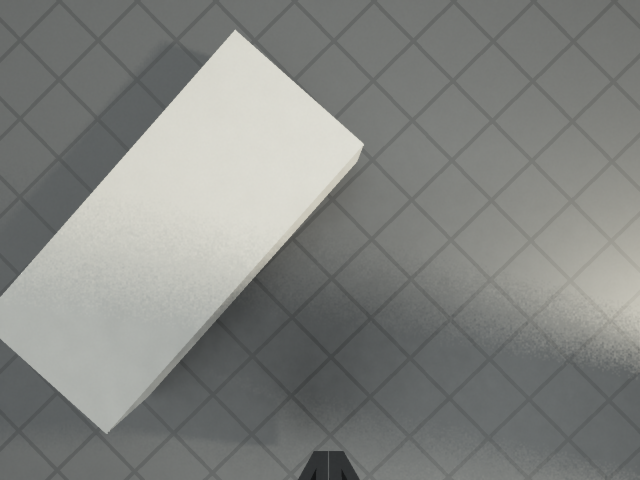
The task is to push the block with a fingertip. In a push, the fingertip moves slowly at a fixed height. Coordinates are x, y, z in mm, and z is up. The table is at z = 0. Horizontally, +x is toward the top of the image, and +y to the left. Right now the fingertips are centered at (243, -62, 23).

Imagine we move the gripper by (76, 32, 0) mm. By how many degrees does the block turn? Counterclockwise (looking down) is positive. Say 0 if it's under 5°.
26

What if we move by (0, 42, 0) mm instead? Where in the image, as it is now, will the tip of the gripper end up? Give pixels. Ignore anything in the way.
(183, 473)

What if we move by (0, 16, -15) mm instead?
(280, 450)

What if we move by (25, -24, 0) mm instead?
(413, 390)

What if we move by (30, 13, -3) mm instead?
(284, 367)

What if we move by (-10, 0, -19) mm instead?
(328, 475)
